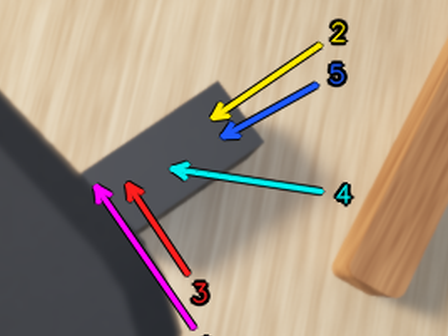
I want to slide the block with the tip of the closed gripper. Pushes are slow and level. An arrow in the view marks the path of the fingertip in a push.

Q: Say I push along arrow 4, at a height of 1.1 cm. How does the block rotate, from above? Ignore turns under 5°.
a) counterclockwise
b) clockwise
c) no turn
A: a
